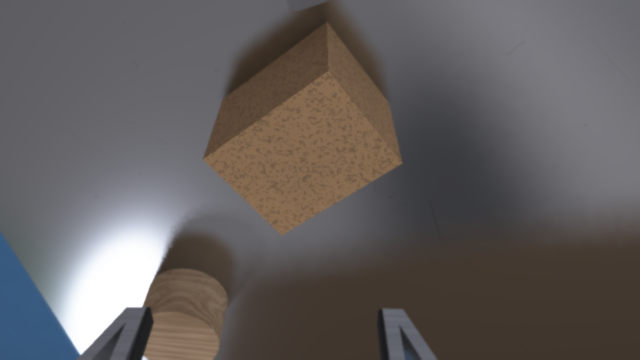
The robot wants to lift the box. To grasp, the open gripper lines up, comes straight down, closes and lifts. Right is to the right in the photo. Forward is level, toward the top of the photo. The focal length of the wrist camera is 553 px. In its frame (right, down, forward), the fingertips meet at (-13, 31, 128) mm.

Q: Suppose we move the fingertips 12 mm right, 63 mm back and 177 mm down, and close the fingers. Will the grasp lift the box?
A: No.

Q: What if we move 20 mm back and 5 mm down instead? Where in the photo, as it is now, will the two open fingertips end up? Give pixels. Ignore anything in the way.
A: (170, 354) and (371, 355)

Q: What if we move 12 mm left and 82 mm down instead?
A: (177, 136) and (324, 137)

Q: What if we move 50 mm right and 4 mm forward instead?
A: (371, 301) and (600, 303)
